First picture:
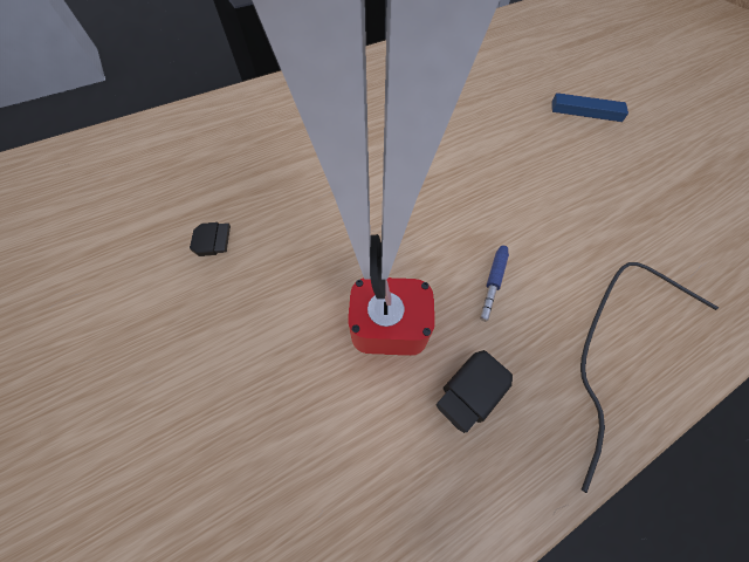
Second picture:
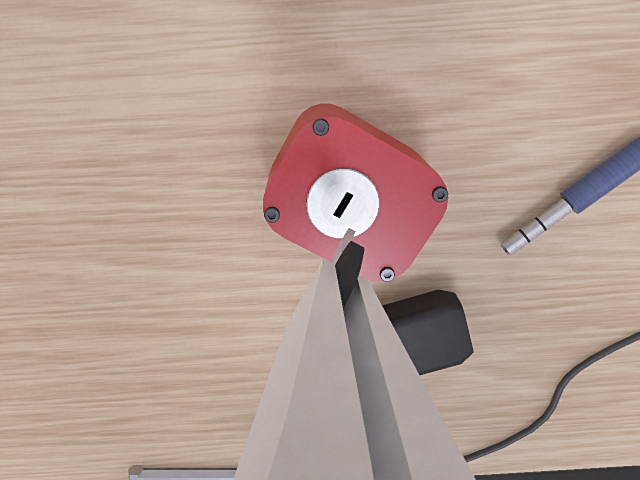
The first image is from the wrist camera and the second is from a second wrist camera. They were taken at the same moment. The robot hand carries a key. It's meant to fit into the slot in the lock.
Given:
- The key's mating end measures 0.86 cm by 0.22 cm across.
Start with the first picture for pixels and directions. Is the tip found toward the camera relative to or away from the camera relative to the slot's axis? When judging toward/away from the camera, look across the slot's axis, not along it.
toward
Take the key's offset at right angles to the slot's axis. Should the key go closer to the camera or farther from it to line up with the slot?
Farther
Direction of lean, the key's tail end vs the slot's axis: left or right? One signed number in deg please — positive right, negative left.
-9
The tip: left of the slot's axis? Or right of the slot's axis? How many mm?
right, 1.9 mm
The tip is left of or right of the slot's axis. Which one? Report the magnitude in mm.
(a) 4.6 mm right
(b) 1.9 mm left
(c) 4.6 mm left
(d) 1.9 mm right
d
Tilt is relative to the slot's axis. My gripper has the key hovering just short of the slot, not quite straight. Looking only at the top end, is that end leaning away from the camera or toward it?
Toward the camera.
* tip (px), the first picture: (389, 300)
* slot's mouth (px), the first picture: (385, 308)
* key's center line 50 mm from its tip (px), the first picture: (375, 260)
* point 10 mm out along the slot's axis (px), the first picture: (386, 301)
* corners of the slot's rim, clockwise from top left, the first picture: (384, 301), (388, 301), (387, 314), (383, 314)
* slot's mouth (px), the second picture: (343, 205)
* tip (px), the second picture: (347, 236)
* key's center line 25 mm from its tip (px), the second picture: (336, 271)
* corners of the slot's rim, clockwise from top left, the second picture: (346, 191), (354, 195), (339, 218), (332, 214)
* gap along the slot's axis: 19.1 mm
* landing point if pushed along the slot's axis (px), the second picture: (342, 215)
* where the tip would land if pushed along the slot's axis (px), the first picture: (388, 313)
